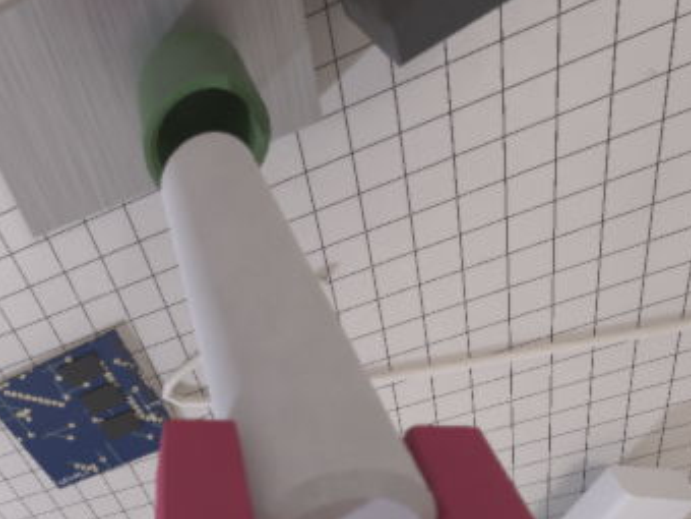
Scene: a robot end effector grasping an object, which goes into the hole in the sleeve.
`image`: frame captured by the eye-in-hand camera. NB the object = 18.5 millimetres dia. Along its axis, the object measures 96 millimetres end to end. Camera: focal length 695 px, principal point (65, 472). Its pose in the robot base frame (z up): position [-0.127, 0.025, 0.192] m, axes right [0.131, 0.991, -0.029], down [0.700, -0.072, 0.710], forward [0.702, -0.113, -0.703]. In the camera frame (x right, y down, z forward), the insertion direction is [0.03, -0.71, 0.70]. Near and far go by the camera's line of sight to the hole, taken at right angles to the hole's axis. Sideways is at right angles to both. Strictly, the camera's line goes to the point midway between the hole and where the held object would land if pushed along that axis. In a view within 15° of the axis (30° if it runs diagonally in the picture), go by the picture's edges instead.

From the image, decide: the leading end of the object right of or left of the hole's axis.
Left

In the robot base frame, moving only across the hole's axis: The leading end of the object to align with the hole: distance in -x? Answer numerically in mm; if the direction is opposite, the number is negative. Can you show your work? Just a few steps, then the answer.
Move right ≈ 1.8 mm, along [-0.28, 0.96, 0.00]
Move away from the camera ≈ -3.4 mm, along [0.96, 0.28, 0.00]
x: 1.8 × -0.28 + -3.4 × 0.96 = -3.8 mm
Answer: 3.8

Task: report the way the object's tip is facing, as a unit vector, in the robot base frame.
[0.02, -0.03, -1.00]

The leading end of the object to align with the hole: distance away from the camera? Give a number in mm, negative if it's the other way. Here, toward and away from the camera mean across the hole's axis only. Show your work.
Tip at (207, 178), hole at (206, 143)
Gap along the axis ≈ 7.7 mm
Pushed straight in, it lands at (202, 163)
Its miss has a component of 16.5 px away from the camera
Scale that way ≈ 4.81 px/mm
Offset = 16.5 / 4.81 = 3.4 mm
Answer: -3.4

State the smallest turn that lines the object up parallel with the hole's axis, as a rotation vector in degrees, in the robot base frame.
[2, 1, 0]
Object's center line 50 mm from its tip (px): (255, 309)
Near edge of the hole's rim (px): (192, 94)
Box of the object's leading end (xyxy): [170, 139, 244, 214]
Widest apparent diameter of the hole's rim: 108 px
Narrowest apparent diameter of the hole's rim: 94 px
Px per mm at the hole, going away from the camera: 4.9
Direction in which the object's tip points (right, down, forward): [0.00, -0.69, 0.72]
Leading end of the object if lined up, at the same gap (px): (211, 158)
